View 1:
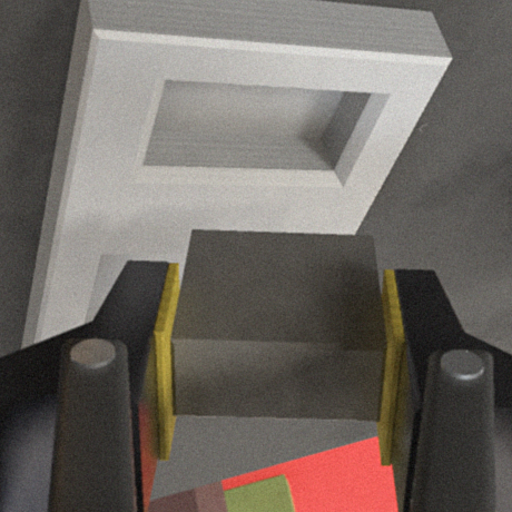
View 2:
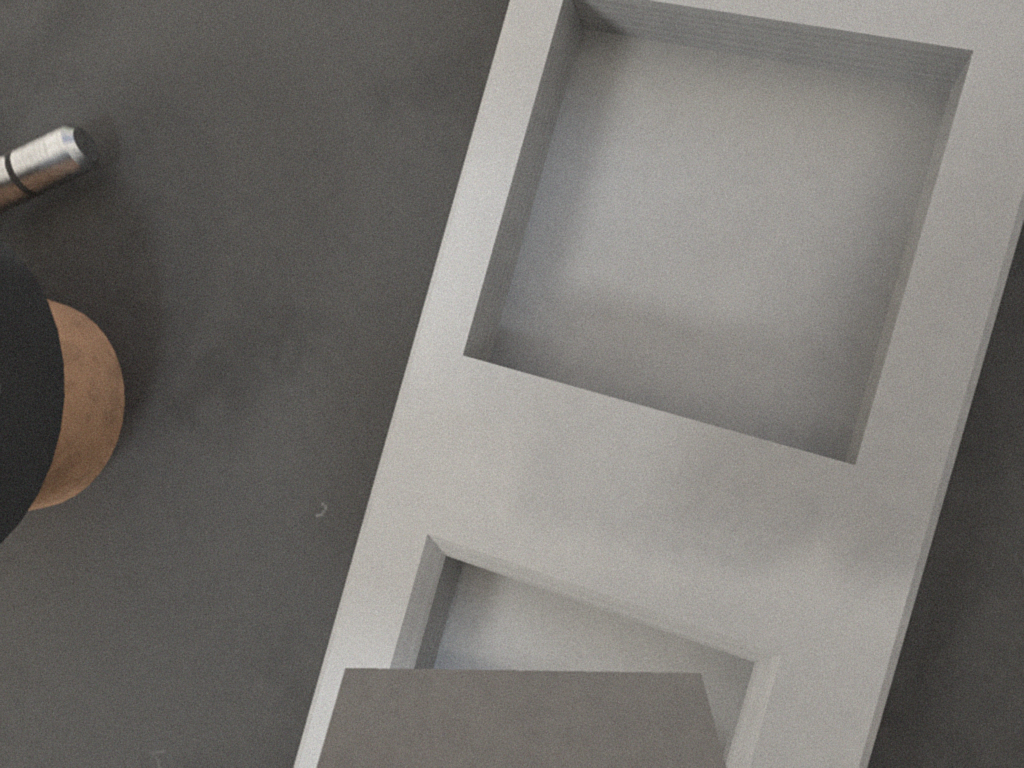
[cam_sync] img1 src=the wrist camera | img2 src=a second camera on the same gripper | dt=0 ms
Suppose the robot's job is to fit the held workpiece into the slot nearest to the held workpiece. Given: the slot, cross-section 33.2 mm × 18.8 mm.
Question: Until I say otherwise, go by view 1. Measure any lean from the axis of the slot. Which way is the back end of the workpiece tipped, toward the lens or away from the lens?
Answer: Toward the lens
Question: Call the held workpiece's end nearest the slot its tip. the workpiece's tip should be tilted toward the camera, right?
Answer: yes
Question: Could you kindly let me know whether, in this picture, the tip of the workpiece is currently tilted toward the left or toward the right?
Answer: The tip is tilted toward the right.
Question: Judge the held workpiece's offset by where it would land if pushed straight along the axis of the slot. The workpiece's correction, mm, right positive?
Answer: 1.7 mm
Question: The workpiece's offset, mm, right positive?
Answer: -1.7 mm
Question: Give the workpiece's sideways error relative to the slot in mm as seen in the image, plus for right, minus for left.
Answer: -1.7 mm
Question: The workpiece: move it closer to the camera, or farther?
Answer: Closer
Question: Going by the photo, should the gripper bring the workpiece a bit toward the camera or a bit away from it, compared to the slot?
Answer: A bit toward the camera, 3.6 mm.
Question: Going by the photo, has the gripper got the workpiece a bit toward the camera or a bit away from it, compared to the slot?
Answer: A bit away from the camera, 3.6 mm.
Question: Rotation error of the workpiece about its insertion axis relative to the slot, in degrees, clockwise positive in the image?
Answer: -13
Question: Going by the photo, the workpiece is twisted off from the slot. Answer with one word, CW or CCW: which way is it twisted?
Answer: CCW
